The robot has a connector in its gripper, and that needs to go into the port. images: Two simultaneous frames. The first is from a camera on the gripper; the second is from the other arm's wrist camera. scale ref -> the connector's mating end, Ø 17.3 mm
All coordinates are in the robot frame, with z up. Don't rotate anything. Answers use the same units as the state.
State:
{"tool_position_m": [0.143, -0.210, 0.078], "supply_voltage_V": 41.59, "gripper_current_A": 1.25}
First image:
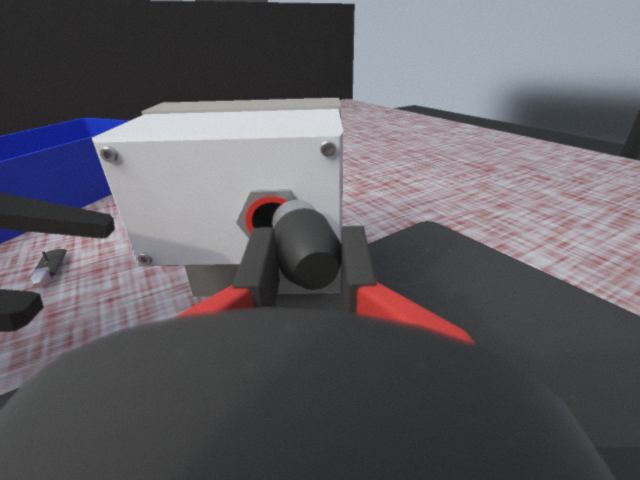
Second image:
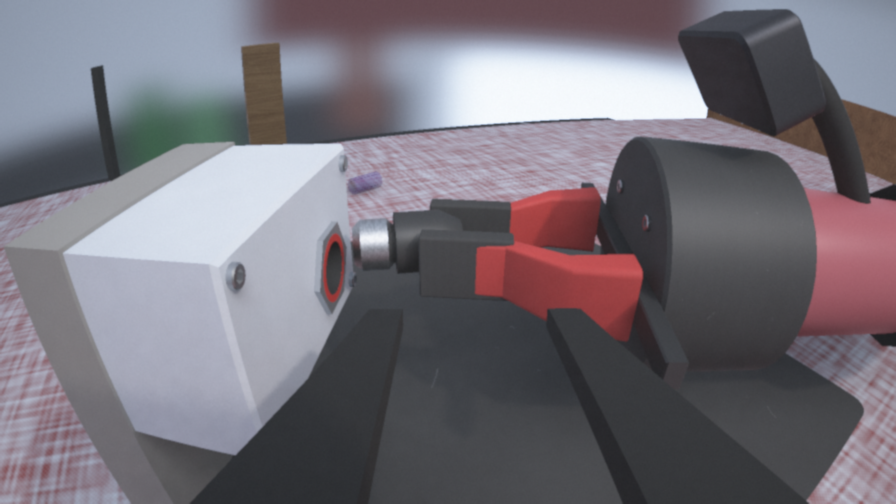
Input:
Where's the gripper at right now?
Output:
[0.143, -0.210, 0.078]
